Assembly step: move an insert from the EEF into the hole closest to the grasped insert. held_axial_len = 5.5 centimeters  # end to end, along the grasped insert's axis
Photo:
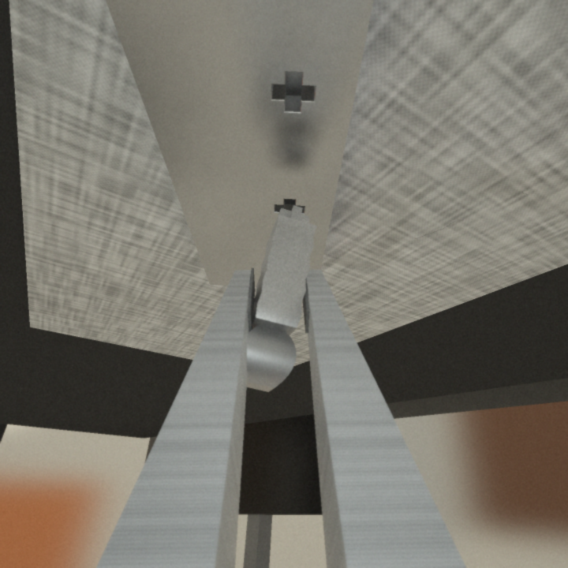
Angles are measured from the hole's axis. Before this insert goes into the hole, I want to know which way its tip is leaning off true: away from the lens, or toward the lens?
Toward the lens
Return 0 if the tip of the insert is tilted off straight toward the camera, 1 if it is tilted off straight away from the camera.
0
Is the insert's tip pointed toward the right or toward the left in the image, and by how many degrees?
Toward the right, 7.3°
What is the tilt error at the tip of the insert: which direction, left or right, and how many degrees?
Right, 7.3°
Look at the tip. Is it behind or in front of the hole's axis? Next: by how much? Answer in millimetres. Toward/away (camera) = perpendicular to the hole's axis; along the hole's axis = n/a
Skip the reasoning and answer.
In front, 13 mm
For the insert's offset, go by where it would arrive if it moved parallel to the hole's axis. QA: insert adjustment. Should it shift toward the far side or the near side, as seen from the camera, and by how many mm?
Far side, 13 mm
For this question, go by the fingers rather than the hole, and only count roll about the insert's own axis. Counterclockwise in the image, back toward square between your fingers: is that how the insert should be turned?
Yes
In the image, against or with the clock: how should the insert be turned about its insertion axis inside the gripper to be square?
against the clock
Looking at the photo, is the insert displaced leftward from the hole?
No
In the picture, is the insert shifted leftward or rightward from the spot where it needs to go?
It's shifted rightward.
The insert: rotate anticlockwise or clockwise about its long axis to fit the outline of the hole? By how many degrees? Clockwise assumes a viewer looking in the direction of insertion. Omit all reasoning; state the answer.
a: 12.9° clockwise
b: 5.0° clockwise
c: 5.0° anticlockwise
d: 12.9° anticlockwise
d
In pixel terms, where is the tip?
[294, 214]
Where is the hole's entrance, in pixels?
[289, 209]
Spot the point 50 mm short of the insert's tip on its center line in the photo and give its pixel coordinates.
[262, 366]
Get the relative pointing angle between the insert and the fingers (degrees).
29.7°
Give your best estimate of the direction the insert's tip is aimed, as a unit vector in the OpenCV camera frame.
[0.18, -0.89, 0.42]
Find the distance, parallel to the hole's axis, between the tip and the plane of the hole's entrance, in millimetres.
12 mm
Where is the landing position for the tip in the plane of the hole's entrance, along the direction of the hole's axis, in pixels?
[295, 185]
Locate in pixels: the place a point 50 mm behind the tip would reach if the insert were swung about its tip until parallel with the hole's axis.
[286, 367]
